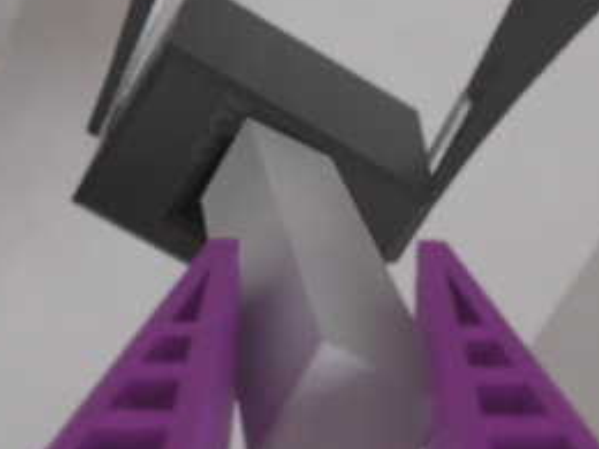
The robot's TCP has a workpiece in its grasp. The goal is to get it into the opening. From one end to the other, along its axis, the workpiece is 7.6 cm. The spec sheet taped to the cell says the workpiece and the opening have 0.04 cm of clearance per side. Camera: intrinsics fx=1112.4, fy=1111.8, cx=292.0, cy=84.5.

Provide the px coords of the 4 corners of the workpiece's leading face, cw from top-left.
(248, 122), (322, 158), (282, 229), (208, 195)
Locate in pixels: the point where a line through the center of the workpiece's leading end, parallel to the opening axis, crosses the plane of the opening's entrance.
(266, 167)
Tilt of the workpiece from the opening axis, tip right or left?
Left
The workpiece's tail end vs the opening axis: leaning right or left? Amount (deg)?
Right, 9.5°
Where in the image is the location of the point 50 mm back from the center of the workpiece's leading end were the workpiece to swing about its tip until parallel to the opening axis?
(244, 338)
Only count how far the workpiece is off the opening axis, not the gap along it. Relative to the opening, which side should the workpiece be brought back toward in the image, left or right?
Left
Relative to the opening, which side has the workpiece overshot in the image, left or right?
Right
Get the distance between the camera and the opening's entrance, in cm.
19.7 cm
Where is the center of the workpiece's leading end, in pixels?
(265, 176)
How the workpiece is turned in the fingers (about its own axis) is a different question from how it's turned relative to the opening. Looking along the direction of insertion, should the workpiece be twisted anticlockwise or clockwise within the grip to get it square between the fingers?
anticlockwise
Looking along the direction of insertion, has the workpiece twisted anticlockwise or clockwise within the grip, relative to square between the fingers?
clockwise
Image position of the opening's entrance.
(241, 204)
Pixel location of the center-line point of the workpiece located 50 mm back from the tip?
(312, 317)
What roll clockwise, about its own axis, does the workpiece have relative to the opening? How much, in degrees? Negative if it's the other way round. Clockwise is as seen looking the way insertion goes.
-2.2
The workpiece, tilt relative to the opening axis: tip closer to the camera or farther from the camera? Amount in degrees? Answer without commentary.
Farther, 4.8°
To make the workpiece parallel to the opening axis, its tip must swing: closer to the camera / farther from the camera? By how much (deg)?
Closer, 4.8°
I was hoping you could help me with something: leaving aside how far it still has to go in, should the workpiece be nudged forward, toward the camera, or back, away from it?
back
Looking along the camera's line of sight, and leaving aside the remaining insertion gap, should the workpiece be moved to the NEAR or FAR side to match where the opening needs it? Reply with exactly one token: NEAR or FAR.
FAR
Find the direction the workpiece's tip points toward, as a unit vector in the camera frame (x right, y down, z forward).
[-0.14, -0.28, 0.95]
